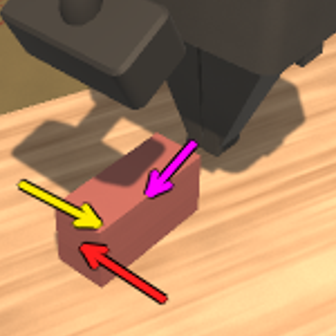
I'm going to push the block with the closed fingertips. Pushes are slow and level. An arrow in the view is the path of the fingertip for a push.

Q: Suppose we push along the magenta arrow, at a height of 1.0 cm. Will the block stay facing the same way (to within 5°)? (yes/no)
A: yes
